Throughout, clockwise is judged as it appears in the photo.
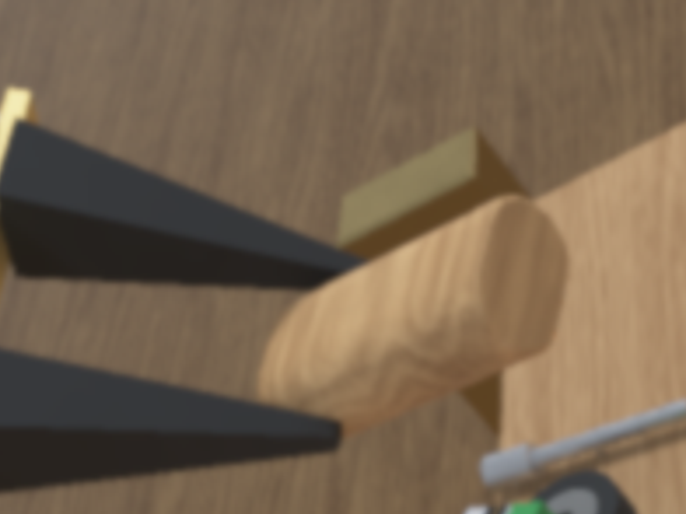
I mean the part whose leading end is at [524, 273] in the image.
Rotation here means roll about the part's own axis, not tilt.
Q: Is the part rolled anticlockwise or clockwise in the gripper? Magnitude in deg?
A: 4° clockwise
